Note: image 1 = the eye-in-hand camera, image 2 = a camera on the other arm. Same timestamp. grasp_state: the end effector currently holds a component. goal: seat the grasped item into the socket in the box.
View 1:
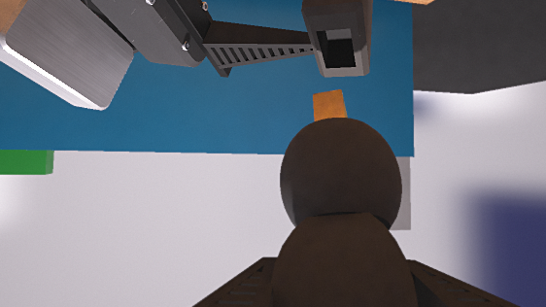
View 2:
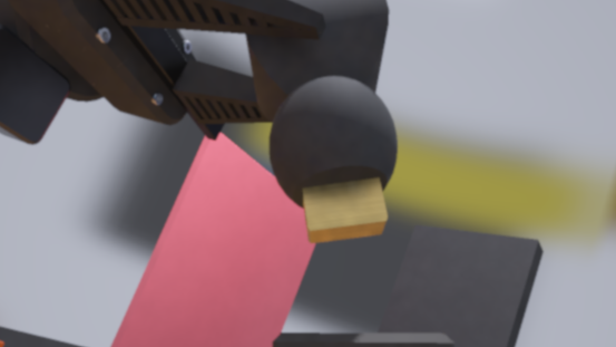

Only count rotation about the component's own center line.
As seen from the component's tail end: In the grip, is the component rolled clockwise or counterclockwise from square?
counterclockwise
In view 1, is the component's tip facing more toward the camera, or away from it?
away
